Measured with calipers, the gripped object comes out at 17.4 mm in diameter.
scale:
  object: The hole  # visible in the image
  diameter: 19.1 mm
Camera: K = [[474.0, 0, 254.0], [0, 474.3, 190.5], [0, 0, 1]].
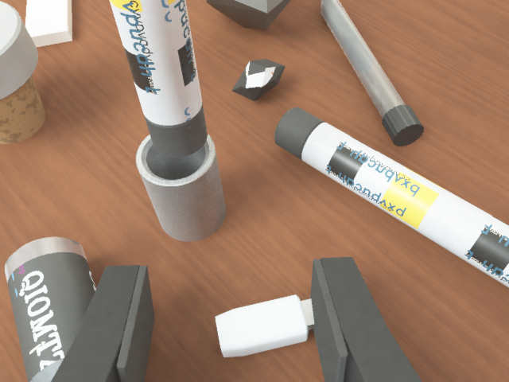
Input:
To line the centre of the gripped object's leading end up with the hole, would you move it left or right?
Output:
Left
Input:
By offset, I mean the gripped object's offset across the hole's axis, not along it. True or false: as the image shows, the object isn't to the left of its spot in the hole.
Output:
True
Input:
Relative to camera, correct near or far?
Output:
Near
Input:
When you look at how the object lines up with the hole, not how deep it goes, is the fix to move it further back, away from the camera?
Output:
No
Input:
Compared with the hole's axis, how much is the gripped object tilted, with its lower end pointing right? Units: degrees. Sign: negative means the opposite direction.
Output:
-1
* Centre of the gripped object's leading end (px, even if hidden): (180, 139)
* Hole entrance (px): (175, 152)
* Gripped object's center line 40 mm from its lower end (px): (154, 26)
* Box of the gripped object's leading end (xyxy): [156, 121, 204, 157]
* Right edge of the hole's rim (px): (204, 145)
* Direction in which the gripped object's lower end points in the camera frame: [0.04, 0.61, 0.79]
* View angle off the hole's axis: 41°
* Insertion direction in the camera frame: [0.05, 0.56, 0.82]
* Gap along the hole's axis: 3.5 mm
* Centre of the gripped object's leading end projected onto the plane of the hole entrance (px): (182, 146)
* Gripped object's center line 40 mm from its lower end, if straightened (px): (151, 32)
